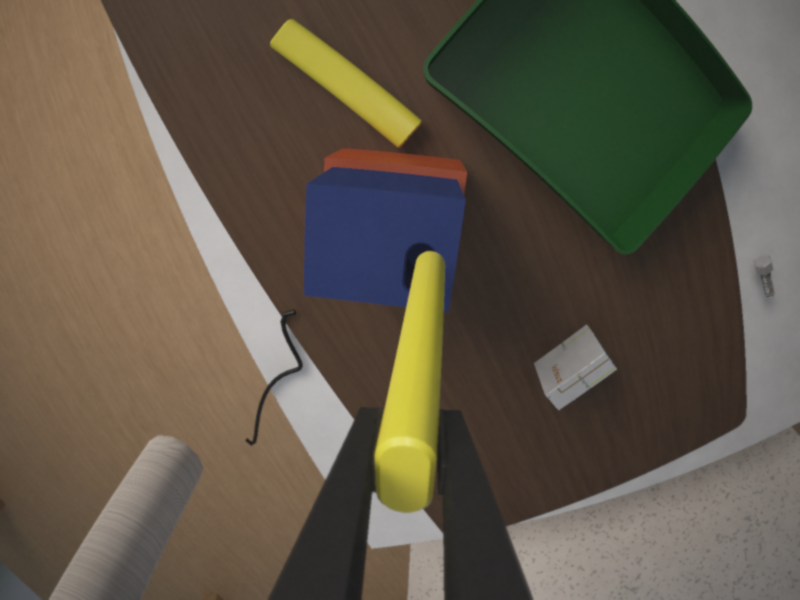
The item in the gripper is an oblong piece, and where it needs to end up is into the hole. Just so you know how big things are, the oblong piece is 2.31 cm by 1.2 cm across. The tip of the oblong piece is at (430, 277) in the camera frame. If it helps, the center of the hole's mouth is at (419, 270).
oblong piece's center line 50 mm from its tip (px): (422, 337)
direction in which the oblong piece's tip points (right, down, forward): [0.11, -0.42, 0.90]
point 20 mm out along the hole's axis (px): (418, 288)
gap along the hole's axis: 10.9 mm
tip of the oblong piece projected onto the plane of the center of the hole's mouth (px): (430, 267)
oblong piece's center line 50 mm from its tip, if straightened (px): (430, 336)

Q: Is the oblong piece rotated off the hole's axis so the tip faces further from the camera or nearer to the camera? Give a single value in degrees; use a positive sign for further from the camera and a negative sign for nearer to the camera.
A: 0

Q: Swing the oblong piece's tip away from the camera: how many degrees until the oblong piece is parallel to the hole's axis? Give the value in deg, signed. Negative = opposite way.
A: 0

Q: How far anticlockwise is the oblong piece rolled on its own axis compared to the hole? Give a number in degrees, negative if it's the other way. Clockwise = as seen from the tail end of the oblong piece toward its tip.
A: 5

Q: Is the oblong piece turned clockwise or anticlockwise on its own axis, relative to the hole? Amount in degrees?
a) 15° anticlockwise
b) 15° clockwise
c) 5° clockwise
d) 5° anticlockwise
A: d

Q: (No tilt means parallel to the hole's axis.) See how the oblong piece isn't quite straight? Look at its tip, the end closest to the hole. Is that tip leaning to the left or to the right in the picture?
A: Right

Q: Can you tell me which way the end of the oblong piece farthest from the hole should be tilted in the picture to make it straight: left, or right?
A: Right

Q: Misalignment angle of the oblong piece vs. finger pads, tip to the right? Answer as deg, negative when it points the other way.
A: 4
